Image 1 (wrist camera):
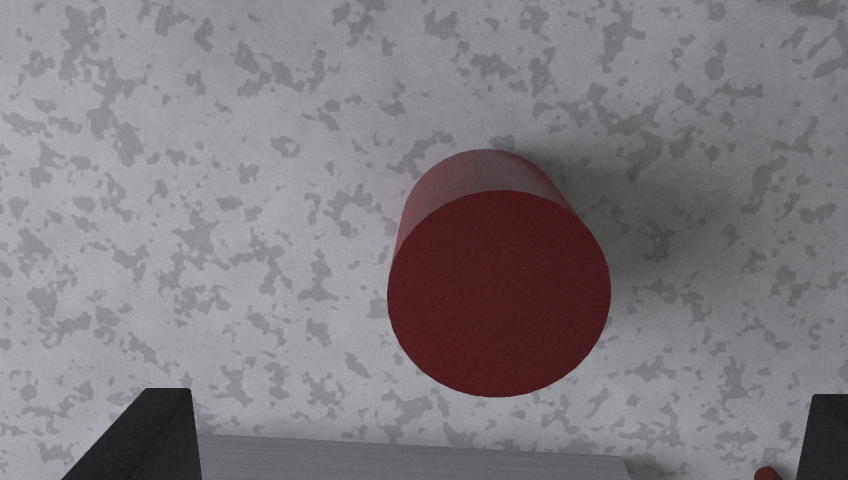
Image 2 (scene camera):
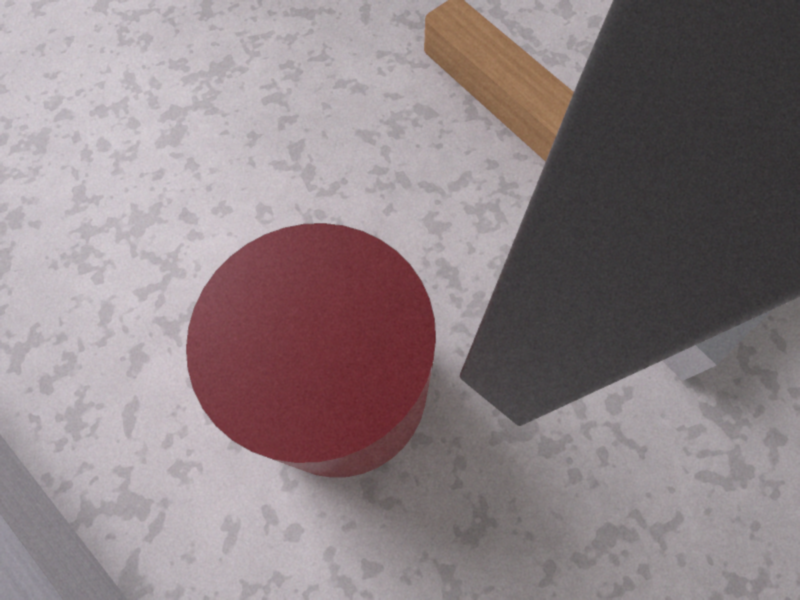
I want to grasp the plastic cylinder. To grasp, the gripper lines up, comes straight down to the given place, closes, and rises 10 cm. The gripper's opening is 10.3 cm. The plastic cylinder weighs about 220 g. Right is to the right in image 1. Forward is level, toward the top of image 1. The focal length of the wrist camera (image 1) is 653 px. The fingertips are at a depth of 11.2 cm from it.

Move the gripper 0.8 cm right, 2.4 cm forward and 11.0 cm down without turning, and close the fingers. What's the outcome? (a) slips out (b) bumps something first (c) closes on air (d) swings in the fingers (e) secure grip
a
